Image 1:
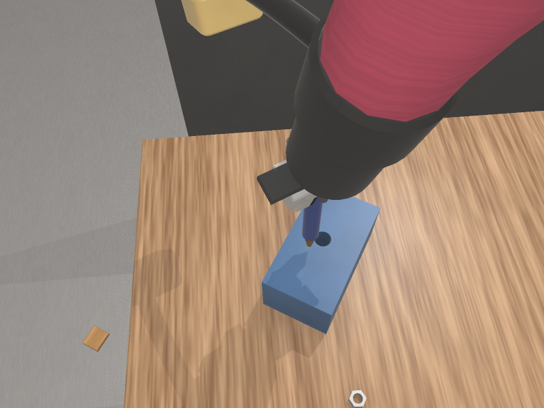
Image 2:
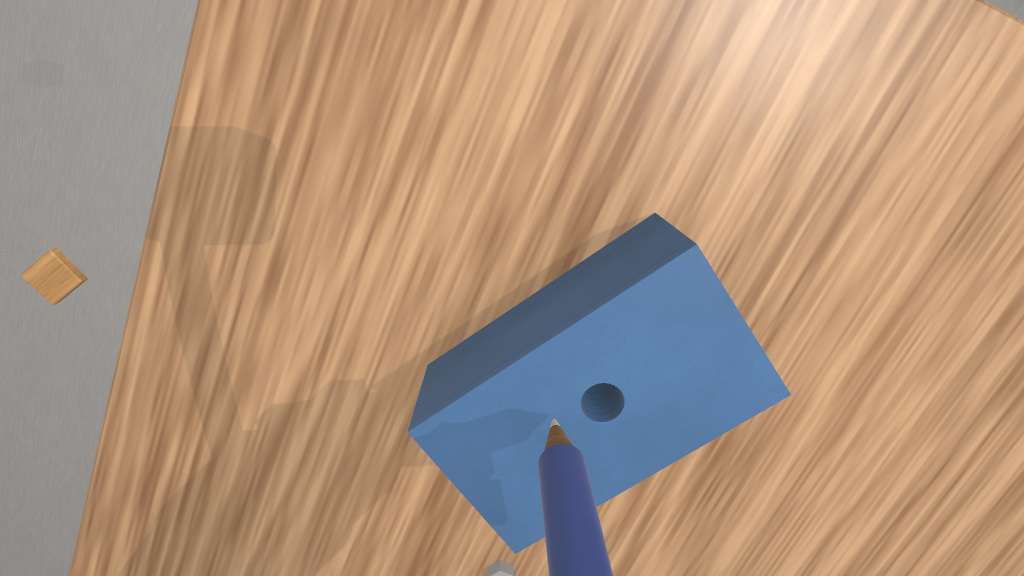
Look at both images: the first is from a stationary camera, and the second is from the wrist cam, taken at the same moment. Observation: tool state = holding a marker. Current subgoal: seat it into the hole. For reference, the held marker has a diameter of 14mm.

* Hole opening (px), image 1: (322, 238)
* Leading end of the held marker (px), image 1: (309, 248)
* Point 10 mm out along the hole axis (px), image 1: (323, 233)
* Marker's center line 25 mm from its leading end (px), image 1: (310, 233)
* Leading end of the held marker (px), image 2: (554, 420)
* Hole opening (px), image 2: (602, 402)
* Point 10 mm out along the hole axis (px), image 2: (607, 418)
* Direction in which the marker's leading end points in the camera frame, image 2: [-0.02, -0.28, 0.96]
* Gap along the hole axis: 5 mm
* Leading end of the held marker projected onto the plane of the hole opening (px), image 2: (553, 413)
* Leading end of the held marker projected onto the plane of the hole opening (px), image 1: (308, 250)
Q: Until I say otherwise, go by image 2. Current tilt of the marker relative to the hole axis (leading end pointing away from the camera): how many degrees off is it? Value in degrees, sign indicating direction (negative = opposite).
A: 2
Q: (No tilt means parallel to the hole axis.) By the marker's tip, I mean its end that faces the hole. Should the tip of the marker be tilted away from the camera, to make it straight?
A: No
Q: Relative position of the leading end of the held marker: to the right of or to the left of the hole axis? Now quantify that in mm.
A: 17 mm left
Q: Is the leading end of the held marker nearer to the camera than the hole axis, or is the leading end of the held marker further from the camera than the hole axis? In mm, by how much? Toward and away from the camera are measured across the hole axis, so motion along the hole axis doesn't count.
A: 0 mm
